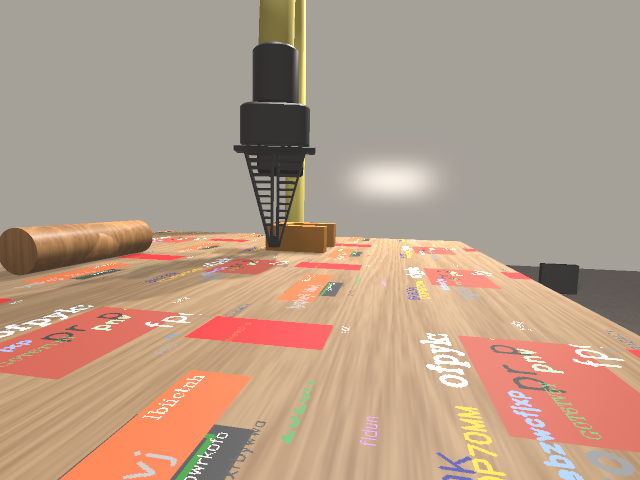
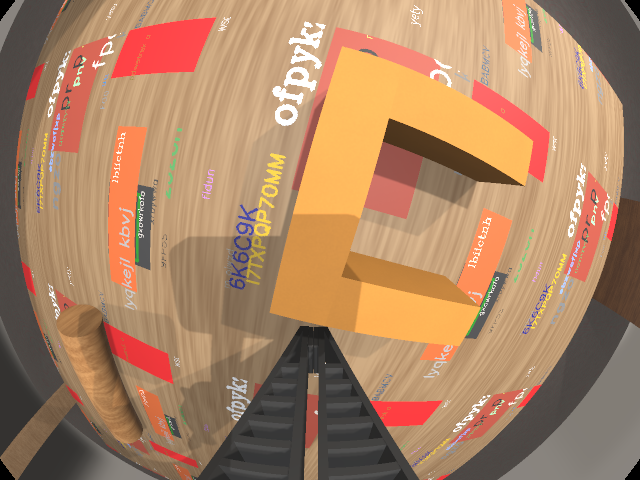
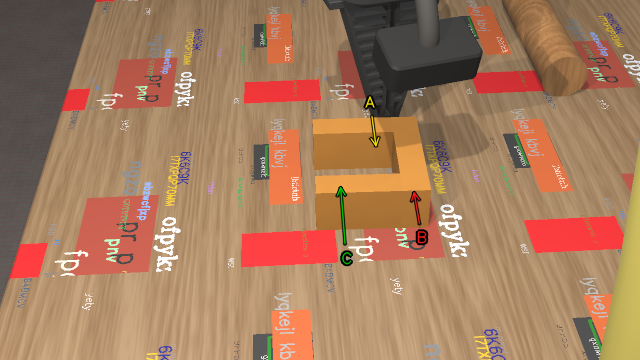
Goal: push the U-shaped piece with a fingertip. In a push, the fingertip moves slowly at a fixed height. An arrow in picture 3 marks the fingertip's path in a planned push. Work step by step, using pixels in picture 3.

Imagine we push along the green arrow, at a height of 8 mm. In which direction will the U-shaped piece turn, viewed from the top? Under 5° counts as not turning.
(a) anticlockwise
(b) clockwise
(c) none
Center of mass: (378, 170)
Path: (345, 244) to (340, 187)
Looking along the push, its line passes 28 mm left of the center of mass.
Pushing on the left turns it clockwise.
Answer: b
